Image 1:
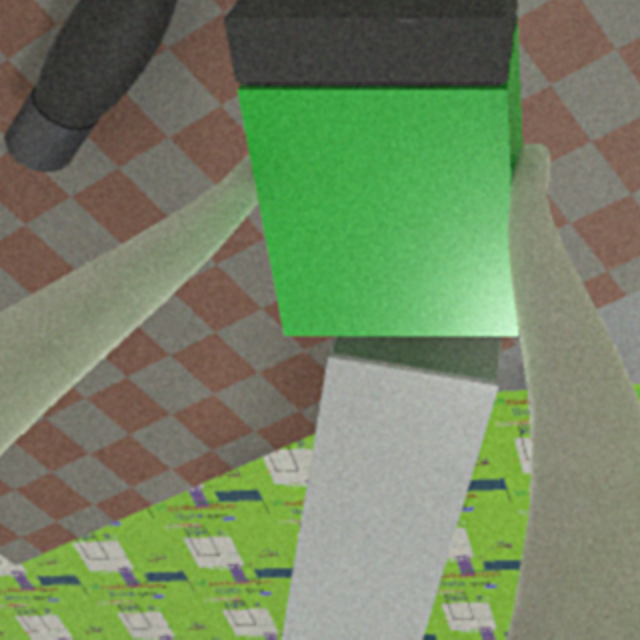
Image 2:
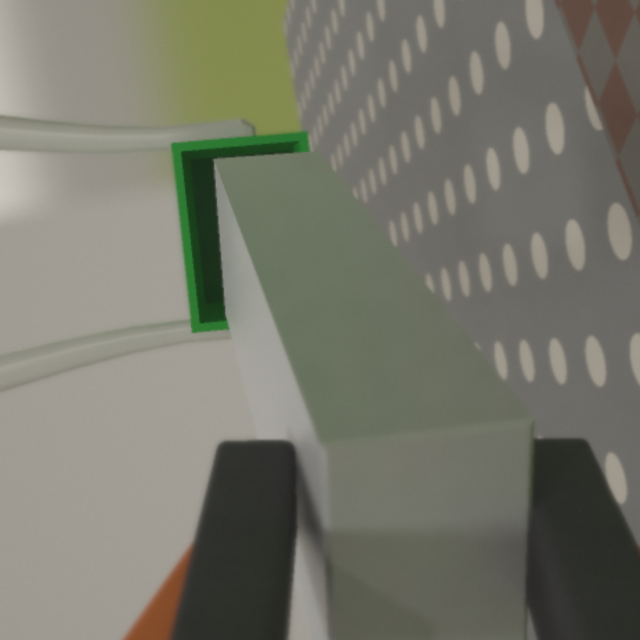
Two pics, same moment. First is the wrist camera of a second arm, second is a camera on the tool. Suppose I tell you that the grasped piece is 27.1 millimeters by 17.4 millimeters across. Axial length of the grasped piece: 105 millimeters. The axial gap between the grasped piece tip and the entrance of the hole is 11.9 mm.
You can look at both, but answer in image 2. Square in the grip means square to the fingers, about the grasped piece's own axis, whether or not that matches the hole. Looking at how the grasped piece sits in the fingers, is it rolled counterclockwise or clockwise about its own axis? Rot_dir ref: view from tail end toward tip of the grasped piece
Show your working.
Across its tip, its midline runs from (222, 237) to (318, 229)
Square in the fingers, that would run from (222, 236) to (318, 230)
So it's rolled about 2° counterclockwise
Answer: counterclockwise

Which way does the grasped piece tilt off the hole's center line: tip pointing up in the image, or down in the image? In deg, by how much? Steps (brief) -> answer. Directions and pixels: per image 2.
Tip at (271, 233)
50 mm back along its center line: (320, 340)
If it were straight, that would be at (283, 245)
The difference has a component of 96.5 px down in the image
At about 7.9 px/mm, that's 96.5 / 7.9 = 12.2 mm
Its tail end leans asin(12.2 / 50) = 14° that way, so its tip points up in the image
Answer: 14 deg up

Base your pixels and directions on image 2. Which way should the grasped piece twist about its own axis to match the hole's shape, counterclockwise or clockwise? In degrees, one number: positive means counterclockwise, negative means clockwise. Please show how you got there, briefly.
Across its tip, its midline runs from (222, 237) to (318, 229)
Matched to the hole, that would run from (222, 238) to (318, 228)
So it's rolled about 1° clockwise
Answer: 1

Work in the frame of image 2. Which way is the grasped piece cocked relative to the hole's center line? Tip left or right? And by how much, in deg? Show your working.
Tip at (271, 233)
50 mm back along its center line: (320, 340)
If it were straight, that would be at (283, 245)
The difference has a component of 36.6 px right
At about 7.92 px/mm, that's 36.6 / 7.92 = 4.6 mm
Its tail end leans asin(4.6 / 50) = 5° that way, so its tip points left
Answer: 5 deg left

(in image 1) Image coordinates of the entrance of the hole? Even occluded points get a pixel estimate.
(413, 285)

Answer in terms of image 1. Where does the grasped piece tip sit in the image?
(421, 331)

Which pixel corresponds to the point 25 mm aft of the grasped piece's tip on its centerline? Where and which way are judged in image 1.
(398, 430)

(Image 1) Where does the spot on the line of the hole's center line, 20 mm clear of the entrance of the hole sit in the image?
(423, 382)

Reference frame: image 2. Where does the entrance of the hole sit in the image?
(249, 232)

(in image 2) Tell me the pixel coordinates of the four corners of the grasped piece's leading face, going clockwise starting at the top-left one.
(216, 161), (315, 153), (321, 301), (228, 310)

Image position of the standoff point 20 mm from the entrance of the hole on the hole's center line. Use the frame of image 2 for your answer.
(251, 236)

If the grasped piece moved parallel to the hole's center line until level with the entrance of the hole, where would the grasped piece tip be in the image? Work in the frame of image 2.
(268, 231)

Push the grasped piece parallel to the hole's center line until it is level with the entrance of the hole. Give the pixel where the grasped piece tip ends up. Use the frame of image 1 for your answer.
(415, 272)

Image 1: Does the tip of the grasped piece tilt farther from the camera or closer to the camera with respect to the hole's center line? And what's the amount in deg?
7 deg closer
